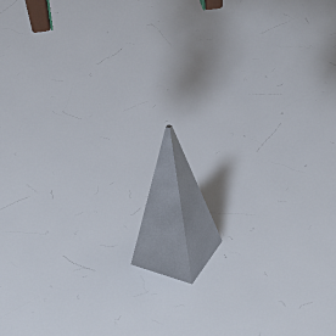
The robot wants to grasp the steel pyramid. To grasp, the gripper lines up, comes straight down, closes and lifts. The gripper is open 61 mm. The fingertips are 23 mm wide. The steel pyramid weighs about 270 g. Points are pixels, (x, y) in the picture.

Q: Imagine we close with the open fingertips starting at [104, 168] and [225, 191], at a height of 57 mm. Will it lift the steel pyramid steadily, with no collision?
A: Yes
